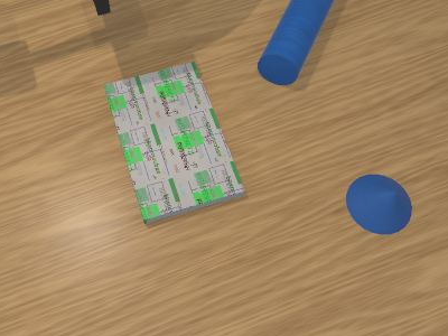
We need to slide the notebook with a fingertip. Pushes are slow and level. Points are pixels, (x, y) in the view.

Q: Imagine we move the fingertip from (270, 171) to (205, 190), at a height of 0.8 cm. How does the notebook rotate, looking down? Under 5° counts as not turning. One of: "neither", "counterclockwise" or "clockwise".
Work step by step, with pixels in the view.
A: In the view, it goes mostly left.
The center of mass is at (170, 138).
The push's line passes below the center of mass.
Pushing left, below the center of mass, turns it clockwise.
Answer: clockwise
